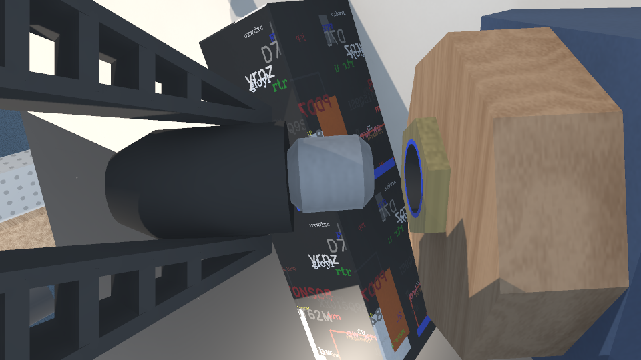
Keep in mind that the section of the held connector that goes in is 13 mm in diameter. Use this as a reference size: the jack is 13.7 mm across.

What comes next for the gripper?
Move the held connector 0.0019 m toward the bottom of the picture and 0.0097 m away from the viewer. Then slide it straight in.
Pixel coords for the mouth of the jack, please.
[412, 178]
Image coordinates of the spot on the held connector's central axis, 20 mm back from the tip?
[255, 178]
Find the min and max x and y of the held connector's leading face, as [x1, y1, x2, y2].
[366, 144, 374, 196]
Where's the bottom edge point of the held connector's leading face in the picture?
[372, 196]
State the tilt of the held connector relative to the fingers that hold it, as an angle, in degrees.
41
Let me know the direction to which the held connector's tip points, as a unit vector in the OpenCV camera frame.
[1.00, -0.07, 0.01]
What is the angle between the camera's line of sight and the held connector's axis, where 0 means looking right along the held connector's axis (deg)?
83
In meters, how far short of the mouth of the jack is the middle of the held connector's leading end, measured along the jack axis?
0.0095 m
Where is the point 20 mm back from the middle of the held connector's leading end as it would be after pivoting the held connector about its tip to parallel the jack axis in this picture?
[255, 176]
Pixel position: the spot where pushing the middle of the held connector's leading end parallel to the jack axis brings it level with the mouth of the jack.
[424, 167]
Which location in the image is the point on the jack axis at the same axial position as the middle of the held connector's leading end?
[364, 181]
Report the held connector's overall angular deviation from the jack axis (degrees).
1
